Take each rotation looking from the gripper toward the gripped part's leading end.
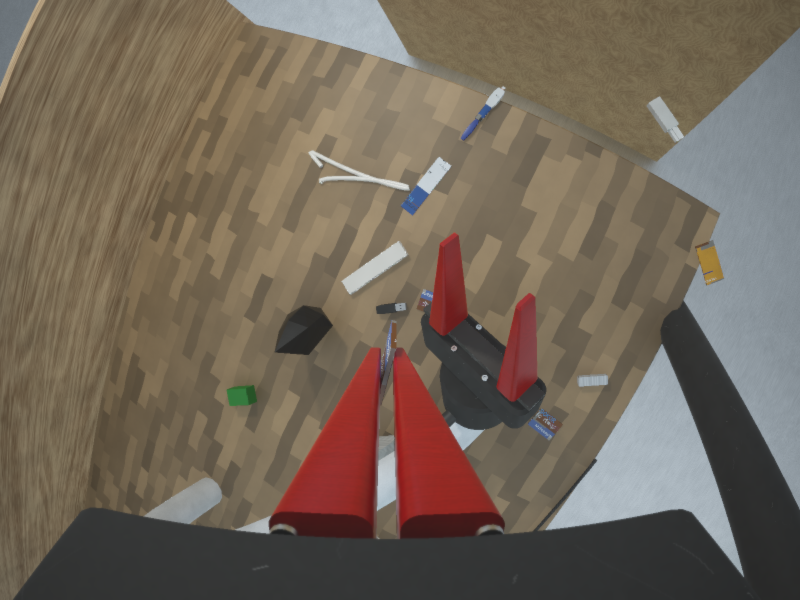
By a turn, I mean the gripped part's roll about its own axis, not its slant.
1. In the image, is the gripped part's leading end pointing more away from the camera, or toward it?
Away
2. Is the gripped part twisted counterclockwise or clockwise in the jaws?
Clockwise
